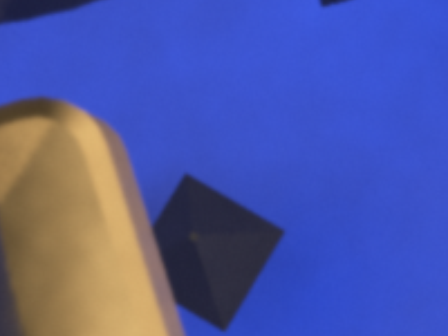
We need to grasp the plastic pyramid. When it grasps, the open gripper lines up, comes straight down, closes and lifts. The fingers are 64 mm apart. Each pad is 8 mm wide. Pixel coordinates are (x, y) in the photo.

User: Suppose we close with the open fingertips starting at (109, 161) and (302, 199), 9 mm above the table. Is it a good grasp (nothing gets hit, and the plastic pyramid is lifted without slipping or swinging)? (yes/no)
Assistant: no
